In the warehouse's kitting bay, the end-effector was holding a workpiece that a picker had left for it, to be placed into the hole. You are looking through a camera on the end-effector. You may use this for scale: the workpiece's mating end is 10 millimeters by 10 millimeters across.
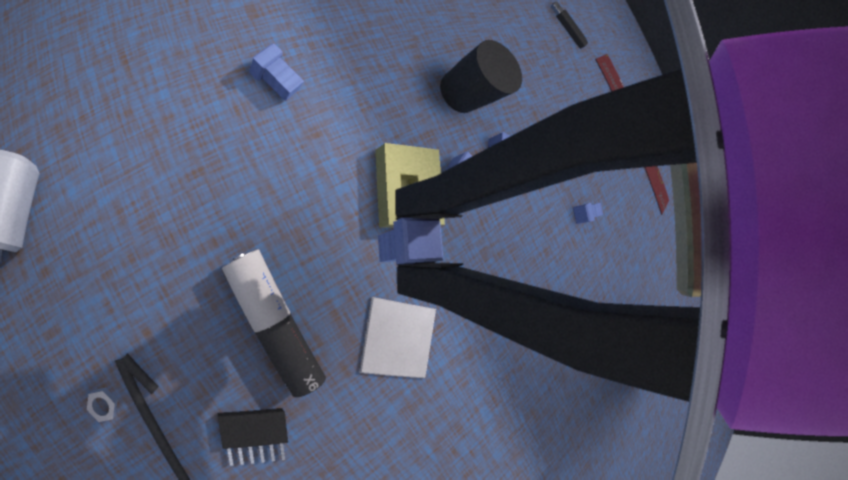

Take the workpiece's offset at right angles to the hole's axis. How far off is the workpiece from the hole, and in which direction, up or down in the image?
24 mm down

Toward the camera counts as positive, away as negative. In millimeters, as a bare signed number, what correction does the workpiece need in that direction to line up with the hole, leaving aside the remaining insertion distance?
-43

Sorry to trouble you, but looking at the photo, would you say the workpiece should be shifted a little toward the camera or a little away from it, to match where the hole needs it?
away

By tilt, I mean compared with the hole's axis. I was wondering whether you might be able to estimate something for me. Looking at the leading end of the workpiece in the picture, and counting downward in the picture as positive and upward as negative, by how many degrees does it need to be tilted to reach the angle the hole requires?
-2°

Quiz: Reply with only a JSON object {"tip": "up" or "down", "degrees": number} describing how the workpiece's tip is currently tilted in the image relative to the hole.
{"tip": "down", "degrees": 2}

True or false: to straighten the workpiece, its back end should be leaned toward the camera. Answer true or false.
false
